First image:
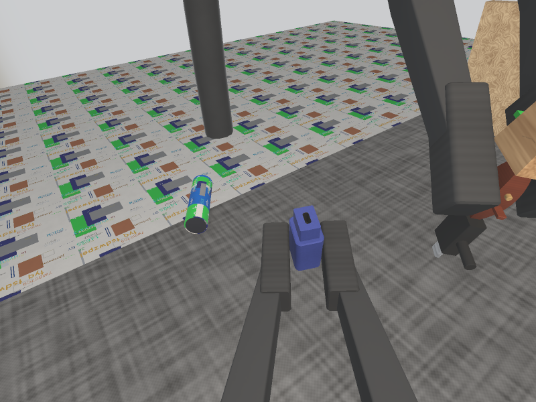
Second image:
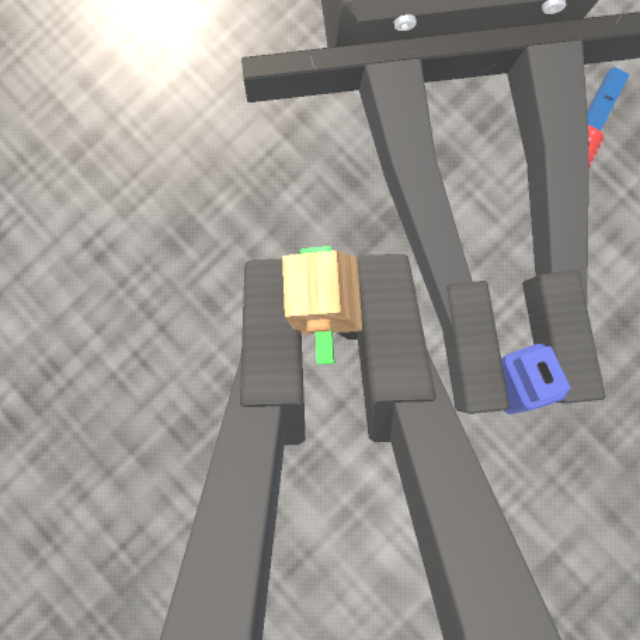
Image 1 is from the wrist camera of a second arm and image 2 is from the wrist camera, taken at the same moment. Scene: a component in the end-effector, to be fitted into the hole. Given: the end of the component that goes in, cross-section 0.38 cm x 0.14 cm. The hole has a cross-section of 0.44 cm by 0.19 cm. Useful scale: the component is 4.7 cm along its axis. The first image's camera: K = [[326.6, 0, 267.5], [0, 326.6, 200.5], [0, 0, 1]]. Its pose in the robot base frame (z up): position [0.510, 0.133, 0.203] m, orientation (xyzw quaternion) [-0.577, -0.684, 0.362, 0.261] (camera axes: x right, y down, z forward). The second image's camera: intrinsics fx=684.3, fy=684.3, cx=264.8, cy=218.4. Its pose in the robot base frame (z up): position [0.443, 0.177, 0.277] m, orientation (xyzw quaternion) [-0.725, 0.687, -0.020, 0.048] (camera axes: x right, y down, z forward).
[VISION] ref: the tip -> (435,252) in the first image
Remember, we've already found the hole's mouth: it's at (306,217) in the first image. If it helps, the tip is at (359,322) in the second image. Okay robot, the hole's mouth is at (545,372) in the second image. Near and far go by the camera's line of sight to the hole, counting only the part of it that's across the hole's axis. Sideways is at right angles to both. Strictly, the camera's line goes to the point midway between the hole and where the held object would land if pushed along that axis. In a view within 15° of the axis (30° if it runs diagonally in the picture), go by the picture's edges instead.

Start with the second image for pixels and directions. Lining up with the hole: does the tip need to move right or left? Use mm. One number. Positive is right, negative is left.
37.0

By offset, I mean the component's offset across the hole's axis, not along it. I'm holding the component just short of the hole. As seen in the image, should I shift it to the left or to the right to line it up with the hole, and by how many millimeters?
To the right, 37.0 mm

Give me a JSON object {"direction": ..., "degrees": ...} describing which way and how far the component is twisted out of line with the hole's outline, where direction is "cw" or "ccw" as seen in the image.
{"direction": "cw", "degrees": 16.6}
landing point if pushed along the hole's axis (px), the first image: (433,255)
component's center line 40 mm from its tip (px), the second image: (320,291)
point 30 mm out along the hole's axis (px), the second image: (602,351)
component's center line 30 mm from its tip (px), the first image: (509,178)
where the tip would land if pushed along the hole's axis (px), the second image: (359,323)
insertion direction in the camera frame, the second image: [0.08, 0.33, 0.94]
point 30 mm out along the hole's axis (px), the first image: (311,147)

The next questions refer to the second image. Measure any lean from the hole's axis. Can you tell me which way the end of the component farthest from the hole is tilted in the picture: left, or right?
Left

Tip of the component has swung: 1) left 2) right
2
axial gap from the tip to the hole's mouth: 1.8 mm
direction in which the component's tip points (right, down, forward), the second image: [0.28, 0.26, 0.92]

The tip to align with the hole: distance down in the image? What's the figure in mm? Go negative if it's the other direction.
10.5

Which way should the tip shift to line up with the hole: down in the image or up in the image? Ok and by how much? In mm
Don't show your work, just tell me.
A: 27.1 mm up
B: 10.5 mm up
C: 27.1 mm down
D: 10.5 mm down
D

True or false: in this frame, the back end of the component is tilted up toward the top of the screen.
False
